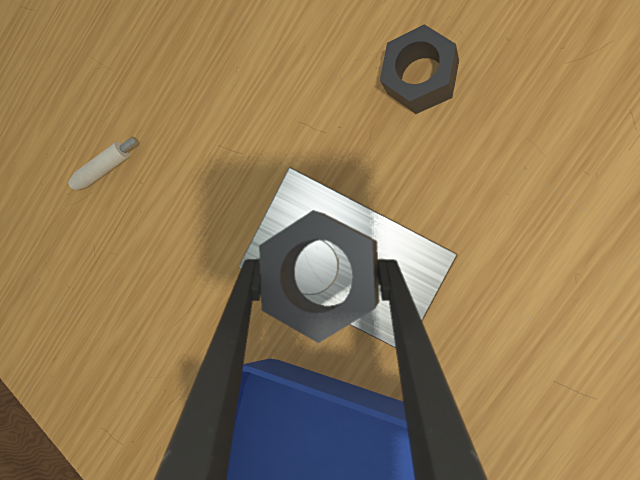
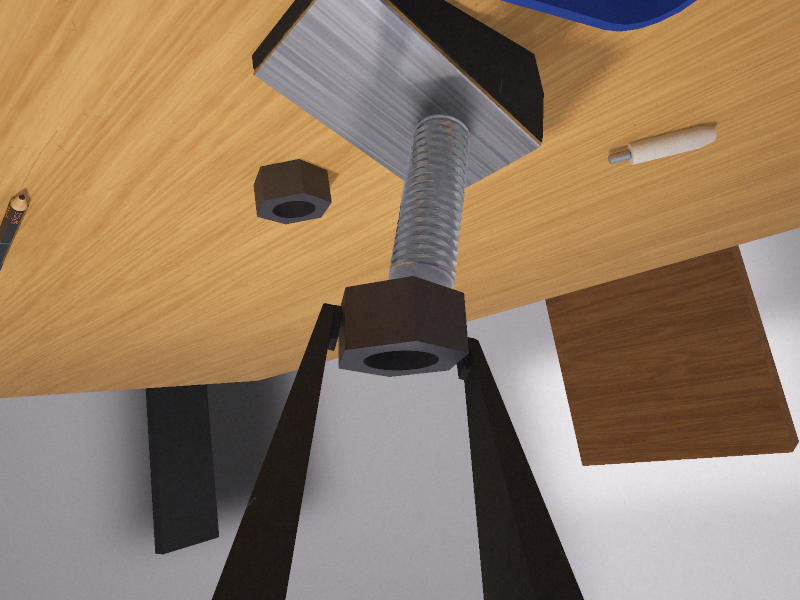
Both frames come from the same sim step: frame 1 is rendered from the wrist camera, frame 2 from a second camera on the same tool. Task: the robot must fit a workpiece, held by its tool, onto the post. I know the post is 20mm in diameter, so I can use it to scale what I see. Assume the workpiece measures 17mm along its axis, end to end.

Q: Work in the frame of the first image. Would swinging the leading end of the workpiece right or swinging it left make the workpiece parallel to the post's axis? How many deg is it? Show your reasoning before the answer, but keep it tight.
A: Leading end at (326, 272)
10 mm back along its center line: (320, 274)
If it were straight, that would be at (327, 276)
The difference has a component of 6.6 px left
At about 3.45 px/mm, that's 6.6 / 3.45 = 1.9 mm
Its back end leans asin(1.9 / 10) = 11° that way, so its leading end points right
Answer: left, 11°
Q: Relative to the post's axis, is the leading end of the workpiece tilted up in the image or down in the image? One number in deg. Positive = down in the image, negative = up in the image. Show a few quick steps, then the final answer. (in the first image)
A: Leading end at (326, 272)
10 mm back along its center line: (320, 274)
If it were straight, that would be at (327, 276)
The difference has a component of 2.1 px up in the image
At about 3.43 px/mm, that's 2.1 / 3.43 = 0.6 mm
Its back end leans asin(0.6 / 10) = 3° that way, so its leading end points down in the image
Answer: 3
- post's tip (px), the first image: (309, 266)
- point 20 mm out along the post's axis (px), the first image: (307, 274)
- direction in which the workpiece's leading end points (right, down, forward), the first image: [0.19, 0.00, 0.98]
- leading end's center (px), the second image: (399, 302)
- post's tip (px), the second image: (420, 282)
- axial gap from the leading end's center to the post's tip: 8.4 mm
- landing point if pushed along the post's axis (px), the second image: (403, 276)
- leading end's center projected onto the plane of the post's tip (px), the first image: (326, 269)
